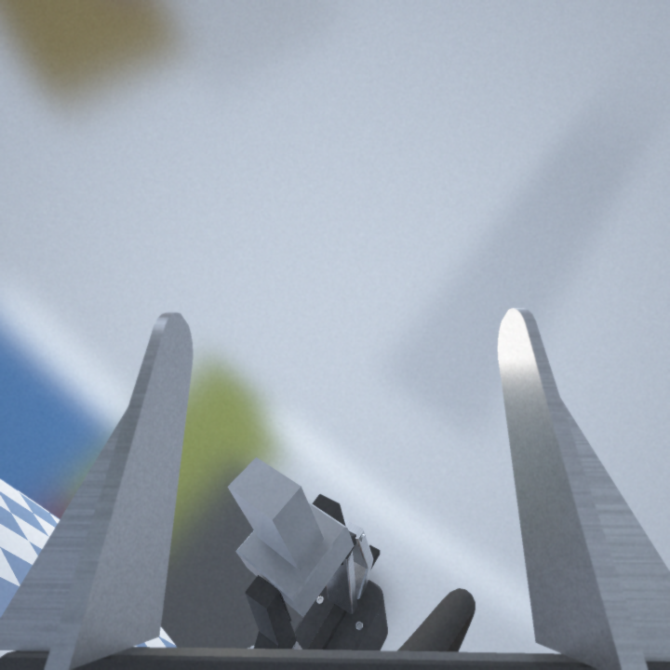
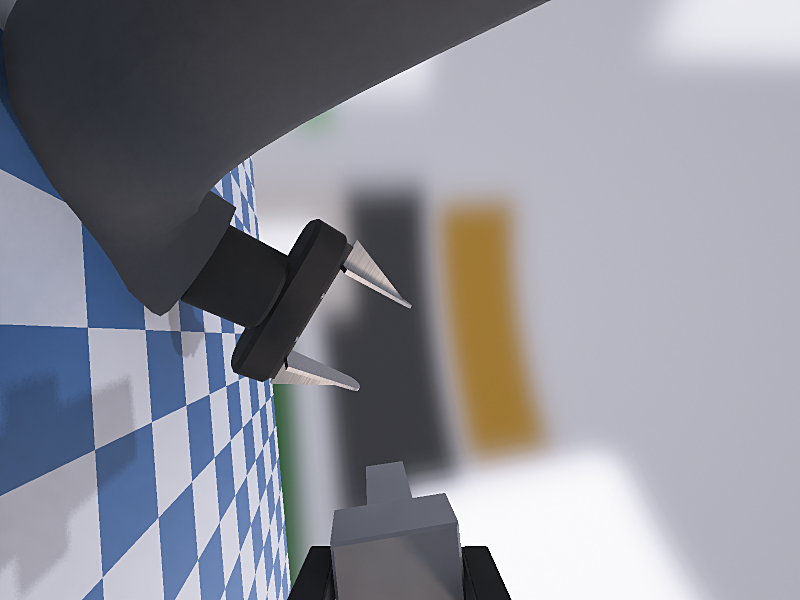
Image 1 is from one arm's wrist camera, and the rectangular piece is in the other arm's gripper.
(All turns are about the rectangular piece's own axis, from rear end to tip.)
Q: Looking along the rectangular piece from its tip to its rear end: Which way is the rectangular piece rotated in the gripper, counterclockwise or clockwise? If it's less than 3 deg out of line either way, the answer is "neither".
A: clockwise
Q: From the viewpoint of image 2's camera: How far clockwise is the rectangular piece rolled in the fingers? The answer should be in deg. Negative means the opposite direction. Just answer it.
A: -6
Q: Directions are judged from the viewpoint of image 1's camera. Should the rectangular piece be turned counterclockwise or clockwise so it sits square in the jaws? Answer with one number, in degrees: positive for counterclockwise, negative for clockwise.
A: 6
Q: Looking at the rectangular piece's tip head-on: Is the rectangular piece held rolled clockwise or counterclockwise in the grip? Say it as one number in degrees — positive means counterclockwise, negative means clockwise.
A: -6
